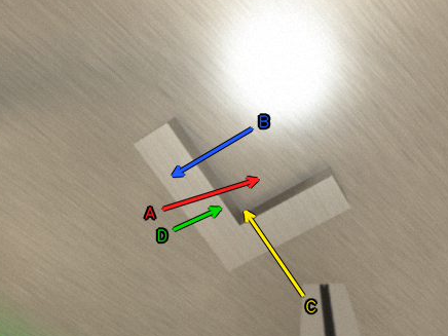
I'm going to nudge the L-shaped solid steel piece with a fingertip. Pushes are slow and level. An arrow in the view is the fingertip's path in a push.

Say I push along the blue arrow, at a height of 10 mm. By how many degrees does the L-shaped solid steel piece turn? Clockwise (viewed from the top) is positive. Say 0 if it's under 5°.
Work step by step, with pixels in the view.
The push goes from [251, 129] to [173, 175].
In the view, it goes mostly left.
The center of mass is at [240, 203].
The push's line passes above the center of mass.
Pushing left, above the center of mass, turns it counterclockwise.
Answer: -24
